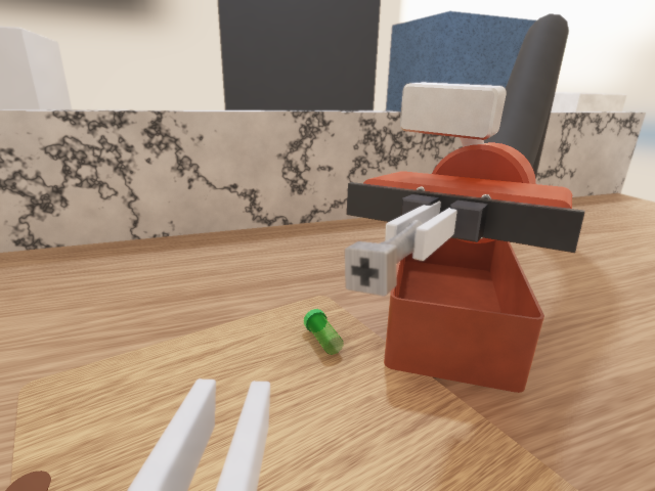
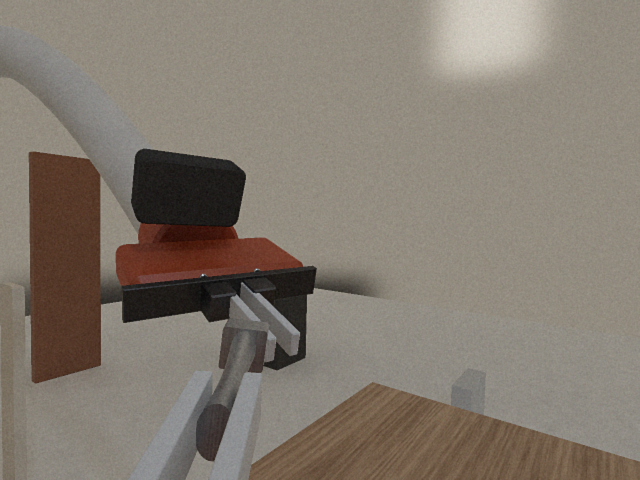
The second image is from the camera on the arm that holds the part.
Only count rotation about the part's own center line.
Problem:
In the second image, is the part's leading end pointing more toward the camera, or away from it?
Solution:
Away
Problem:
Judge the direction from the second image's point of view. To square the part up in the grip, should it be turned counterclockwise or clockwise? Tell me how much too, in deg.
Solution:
4.8° counterclockwise
